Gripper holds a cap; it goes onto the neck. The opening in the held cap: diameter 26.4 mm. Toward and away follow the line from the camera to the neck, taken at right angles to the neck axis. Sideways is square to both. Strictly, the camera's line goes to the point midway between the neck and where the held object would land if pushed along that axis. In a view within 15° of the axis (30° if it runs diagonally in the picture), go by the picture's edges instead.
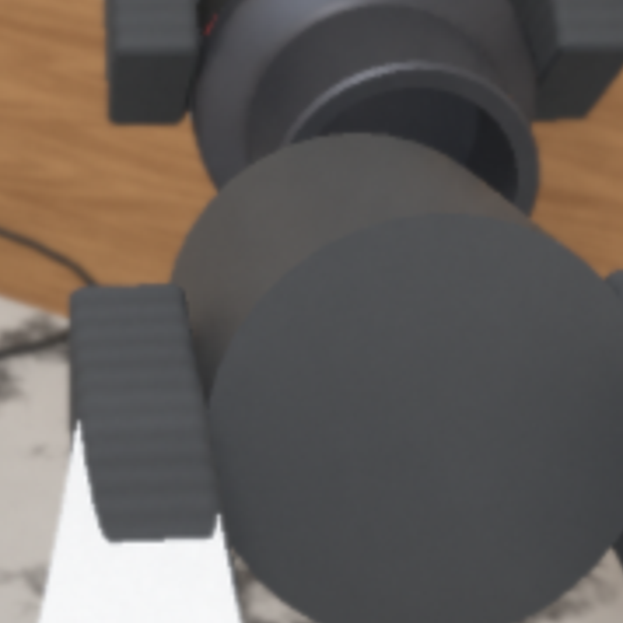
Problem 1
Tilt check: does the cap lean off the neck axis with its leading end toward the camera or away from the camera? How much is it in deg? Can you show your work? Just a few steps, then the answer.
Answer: If it were straight, the cap would be seen about 33° from end-on
It's seen about 22° from end-on
Its back end leans 33 - 22 = 11° toward the camera, so its leading end points away from the camera
So: away, 11°
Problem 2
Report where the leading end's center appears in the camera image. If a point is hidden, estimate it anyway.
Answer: [348, 314]
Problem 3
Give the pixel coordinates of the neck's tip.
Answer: [405, 190]
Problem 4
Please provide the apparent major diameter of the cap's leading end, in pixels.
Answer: 371 px
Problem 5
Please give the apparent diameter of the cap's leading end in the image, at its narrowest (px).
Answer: 347 px
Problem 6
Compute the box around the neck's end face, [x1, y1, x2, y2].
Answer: [275, 70, 536, 303]
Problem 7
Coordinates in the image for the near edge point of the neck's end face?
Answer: [362, 80]
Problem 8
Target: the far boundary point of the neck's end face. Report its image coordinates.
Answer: [446, 294]
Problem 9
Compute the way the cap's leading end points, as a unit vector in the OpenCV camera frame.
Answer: [-0.07, -0.20, 0.98]
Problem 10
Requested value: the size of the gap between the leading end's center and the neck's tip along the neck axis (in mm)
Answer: 18.4 mm
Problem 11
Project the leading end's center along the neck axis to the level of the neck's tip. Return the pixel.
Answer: [311, 208]
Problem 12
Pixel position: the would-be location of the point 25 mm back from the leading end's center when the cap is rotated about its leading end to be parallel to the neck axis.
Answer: [417, 510]
